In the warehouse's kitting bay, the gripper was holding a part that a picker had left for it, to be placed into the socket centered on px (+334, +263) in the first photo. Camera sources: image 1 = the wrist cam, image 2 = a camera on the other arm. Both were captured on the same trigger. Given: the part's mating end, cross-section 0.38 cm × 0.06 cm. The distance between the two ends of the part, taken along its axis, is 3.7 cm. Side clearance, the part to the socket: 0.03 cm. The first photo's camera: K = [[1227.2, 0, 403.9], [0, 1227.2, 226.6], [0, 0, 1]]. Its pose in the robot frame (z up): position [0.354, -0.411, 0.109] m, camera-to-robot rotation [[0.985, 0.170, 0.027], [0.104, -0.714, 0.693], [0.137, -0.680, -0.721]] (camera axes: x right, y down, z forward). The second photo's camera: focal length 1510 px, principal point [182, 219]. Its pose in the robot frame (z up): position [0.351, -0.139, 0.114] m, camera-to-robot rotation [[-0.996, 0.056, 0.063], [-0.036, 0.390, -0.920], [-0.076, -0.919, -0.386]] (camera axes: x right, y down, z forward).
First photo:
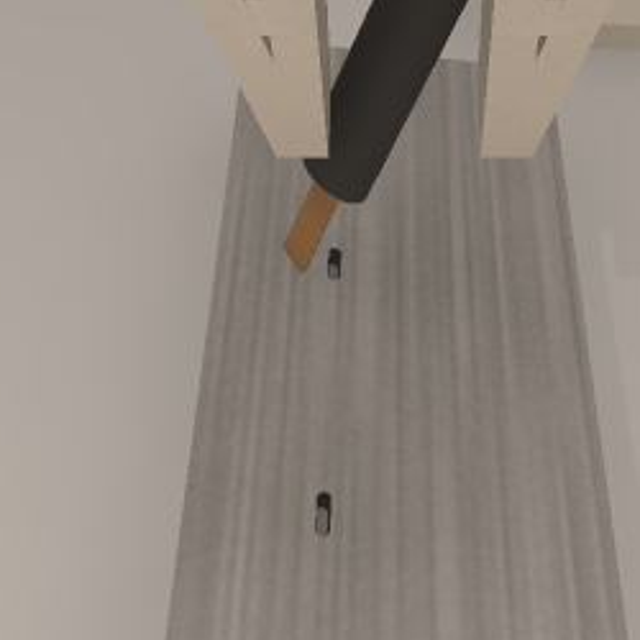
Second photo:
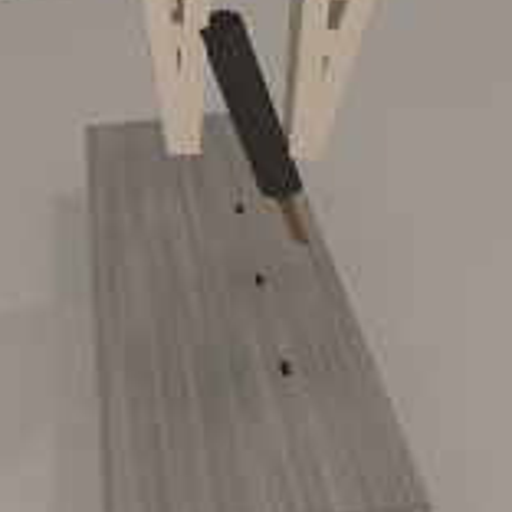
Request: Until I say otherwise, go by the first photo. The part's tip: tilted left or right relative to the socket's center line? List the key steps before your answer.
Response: Tip at [293, 259]
20 mm back along its center line: [380, 81]
If it were straight, that would be at [311, 90]
The difference has a component of 66.8 px right
At about 12.59 px/mm, that's 66.8 / 12.59 = 5.3 mm
Its rear end leans asin(5.3 / 20) = 15° that way, so its tip points left
So: left
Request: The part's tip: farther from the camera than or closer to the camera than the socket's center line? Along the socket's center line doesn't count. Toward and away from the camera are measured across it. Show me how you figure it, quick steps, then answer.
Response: The first photo: tip at [293, 259], socket at [334, 263]
The second photo: tip at [301, 242], socket at [285, 368]
Let g be the gap along the axis, d the offset away from the first photo's camera, and s the offset to the right in the first photo
s ≈ -4.0 mm
In the first photo it looks -0.1 mm out along the axis: 0.66 g + 0.75 d + 0.02 s = -0.1
In the second photo it looks 17.8 mm out along the axis: 0.88 g - 0.48 d - 0.03 s = 17.8
Solving: g = 13.6 mm, d = -12.0 mm
So: closer
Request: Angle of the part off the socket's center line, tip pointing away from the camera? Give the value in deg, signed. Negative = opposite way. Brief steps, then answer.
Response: If it were straight, the part would be seen about 42° from end-on
It's seen about 53° from end-on
Its rear end leans 53 - 42 = 11° farther from the camera, so its tip points closer to the camera
So: -11
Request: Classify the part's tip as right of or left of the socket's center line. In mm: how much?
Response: left, 4.0 mm
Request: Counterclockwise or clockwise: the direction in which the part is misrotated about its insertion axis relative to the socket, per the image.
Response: counterclockwise
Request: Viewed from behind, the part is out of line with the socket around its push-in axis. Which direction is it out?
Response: Counterclockwise
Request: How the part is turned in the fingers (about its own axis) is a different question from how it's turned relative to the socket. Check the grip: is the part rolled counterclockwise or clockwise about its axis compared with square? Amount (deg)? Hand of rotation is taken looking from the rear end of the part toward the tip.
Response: counterclockwise, 32 deg
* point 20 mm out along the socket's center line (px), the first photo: [355, 122]
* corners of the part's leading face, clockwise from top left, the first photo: [281, 245], [287, 245], [305, 273], [299, 273]
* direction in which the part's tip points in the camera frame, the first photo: [-0.40, 0.74, 0.54]
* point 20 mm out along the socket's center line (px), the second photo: [278, 236]
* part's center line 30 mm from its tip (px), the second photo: [235, 66]
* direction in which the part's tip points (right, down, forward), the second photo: [0.33, 0.78, 0.53]
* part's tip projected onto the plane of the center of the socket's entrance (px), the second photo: [305, 326]
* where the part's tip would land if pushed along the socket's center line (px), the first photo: [283, 351]
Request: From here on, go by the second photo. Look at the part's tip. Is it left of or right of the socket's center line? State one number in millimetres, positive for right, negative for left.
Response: +3.2
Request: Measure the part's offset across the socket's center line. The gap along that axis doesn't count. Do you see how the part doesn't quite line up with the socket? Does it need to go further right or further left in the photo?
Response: It needs to go further left.
